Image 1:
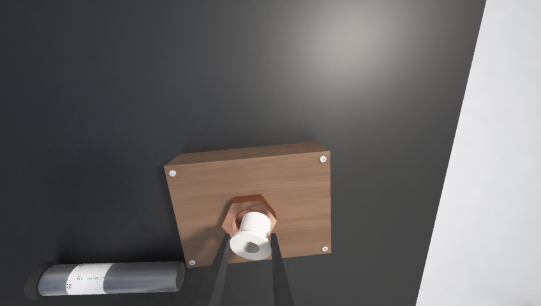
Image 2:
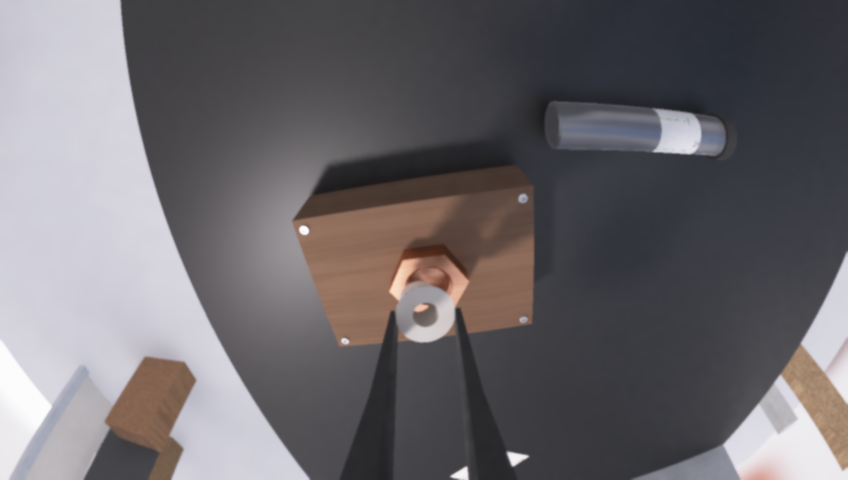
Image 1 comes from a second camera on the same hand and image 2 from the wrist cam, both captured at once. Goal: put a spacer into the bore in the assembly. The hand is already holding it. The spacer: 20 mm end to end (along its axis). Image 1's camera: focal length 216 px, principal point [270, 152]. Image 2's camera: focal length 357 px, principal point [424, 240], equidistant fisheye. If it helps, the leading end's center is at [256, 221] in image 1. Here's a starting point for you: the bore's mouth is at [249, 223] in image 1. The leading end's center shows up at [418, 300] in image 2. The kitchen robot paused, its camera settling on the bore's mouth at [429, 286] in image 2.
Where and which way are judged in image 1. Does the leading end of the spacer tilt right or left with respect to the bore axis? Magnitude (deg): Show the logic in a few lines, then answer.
Leading end at [256, 221]
10 mm back along its center line: [253, 234]
If it were straight, that would be at [256, 230]
The difference has a component of 2.6 px left
At about 1.53 px/mm, that's 2.6 / 1.53 = 1.7 mm
Its rear end leans asin(1.7 / 10) = 10° that way, so its leading end points right
So: Right, 10°

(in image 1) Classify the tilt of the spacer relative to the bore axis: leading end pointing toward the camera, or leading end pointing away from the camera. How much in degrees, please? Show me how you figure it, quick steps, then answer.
Leading end at [256, 221]
10 mm back along its center line: [253, 234]
If it were straight, that would be at [256, 230]
The difference has a component of 4.2 px away from the camera
At about 1.32 px/mm, that's 4.2 / 1.32 = 3.2 mm
Its rear end leans asin(3.2 / 10) = 19° that way, so its leading end points toward the camera
So: Toward, 19°

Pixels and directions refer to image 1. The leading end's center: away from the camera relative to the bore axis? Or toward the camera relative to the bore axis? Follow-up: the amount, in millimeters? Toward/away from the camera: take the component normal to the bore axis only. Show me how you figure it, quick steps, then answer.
Image 1: leading end at [256, 221], bore at [249, 223]
Image 2: leading end at [418, 300], bore at [429, 286]
Let g be the gap along the axis, d the offset away from image 1's camera, and s the offset to the right in image 1
s ≈ 5.2 mm
In image 1 it looks -1.6 mm out along the axis: 0.55 g + 0.83 d - 0.02 s = -1.6
In image 2 it looks 6.5 mm out along the axis: 0.6 g - 0.8 d - 0.03 s = 6.5
Solving: g = 4.6 mm, d = -4.9 mm
So: Toward, 4.9 mm

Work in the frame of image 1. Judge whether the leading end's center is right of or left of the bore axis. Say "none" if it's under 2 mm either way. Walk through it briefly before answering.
Leading end at [256, 221], bore at [249, 223]
Gap along the axis ≈ 4.7 mm
Pushed straight in, it lands at [256, 218]
Its miss has a component of 7.2 px right
Scale that way ≈ 1.39 px/mm
Offset = 7.2 / 1.39 = 5.2 mm
So: Right
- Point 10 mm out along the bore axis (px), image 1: [248, 232]
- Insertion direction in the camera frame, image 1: [-0.05, -0.26, 0.96]
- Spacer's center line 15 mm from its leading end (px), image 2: [424, 311]
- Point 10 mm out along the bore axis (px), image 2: [429, 299]
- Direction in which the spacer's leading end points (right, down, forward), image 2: [-0.18, -0.17, 0.97]
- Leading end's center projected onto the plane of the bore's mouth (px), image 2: [418, 294]
